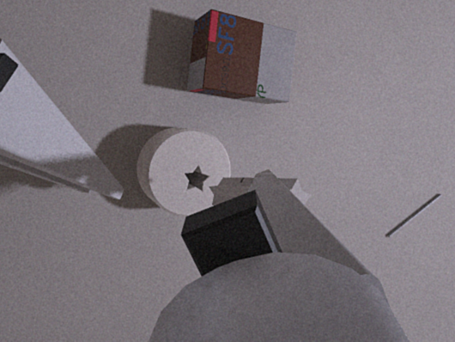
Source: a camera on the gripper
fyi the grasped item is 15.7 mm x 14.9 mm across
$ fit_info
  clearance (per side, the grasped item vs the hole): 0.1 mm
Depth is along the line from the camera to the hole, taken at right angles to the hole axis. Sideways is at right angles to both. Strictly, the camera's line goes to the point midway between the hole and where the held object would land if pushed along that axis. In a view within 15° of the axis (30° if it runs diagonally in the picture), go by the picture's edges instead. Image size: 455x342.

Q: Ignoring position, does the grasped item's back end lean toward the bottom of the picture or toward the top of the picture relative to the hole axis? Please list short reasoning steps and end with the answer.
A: Tip at (221, 192)
10 mm back along its center line: (231, 193)
If it were straight, that would be at (229, 196)
The difference has a component of 3.2 px toward the top of the picture
At about 2.02 px/mm, that's 3.2 / 2.02 = 1.6 mm
Its back end leans asin(1.6 / 10) = 9° that way, so its tip points toward the bottom of the picture
Final answer: up
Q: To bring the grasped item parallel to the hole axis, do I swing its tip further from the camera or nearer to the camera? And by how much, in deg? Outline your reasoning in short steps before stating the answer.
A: Tip at (221, 192)
10 mm back along its center line: (231, 193)
If it were straight, that would be at (229, 196)
The difference has a component of 0.7 px further from the camera
At about 1.79 px/mm, that's 0.7 / 1.79 = 0.4 mm
Its back end leans asin(0.4 / 10) = 2° that way, so its tip points nearer to the camera
Final answer: further, 2°
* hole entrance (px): (196, 179)
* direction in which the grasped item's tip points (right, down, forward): [-0.51, 0.09, 0.85]
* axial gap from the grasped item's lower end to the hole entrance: 37.4 mm
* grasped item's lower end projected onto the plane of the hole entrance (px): (197, 182)
